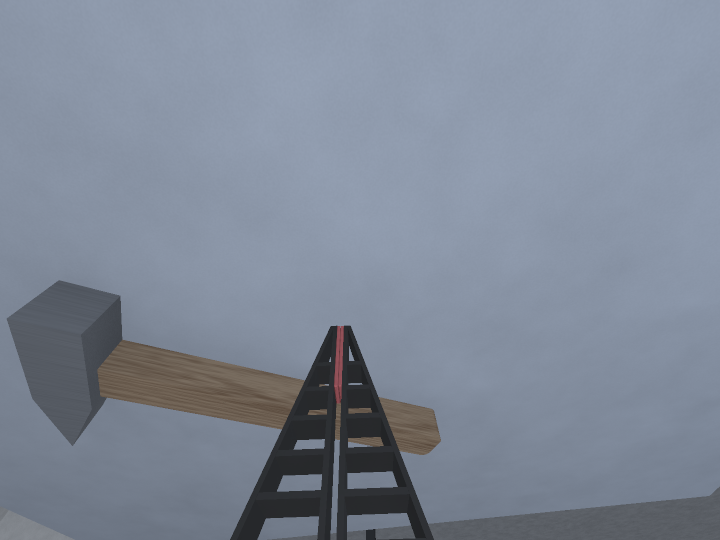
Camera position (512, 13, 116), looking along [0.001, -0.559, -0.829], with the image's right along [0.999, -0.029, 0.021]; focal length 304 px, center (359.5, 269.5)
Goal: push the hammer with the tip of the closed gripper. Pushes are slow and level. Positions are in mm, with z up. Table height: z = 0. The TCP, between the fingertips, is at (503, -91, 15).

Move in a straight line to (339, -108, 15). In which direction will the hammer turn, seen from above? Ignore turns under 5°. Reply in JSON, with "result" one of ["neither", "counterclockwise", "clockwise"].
{"result": "counterclockwise"}

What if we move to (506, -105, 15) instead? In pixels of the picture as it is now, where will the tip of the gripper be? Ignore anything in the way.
(350, 353)

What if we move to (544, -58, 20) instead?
(441, 280)
